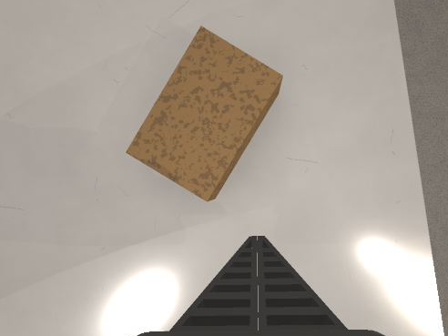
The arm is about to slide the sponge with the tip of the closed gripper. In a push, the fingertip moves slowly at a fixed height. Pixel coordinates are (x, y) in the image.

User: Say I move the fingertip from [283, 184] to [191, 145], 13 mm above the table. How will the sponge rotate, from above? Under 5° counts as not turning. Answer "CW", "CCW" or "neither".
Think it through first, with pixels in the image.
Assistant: In the image, it goes mostly left.
The center of mass is at [208, 120].
The push's line passes below the center of mass.
Pushing left, below the center of mass, turns it clockwise.
Answer: CW
